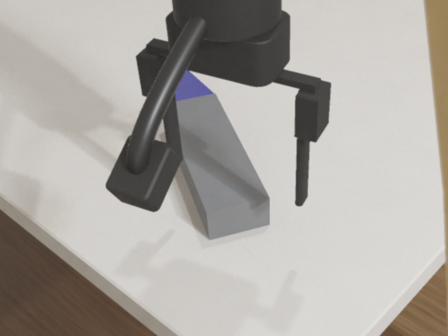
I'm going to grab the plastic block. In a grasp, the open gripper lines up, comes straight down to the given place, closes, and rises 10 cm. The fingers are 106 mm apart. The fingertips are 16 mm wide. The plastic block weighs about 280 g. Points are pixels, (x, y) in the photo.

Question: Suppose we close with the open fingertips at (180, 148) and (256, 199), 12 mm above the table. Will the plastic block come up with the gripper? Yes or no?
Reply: No
